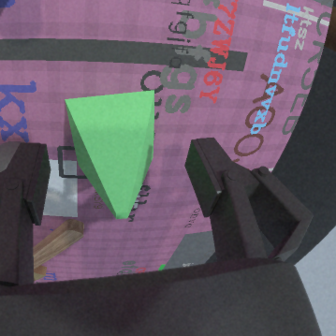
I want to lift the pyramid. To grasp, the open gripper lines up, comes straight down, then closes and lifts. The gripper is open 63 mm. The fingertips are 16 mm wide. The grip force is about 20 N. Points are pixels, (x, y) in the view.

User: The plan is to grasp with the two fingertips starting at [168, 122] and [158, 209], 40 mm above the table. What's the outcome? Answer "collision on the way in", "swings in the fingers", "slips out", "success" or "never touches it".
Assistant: never touches it
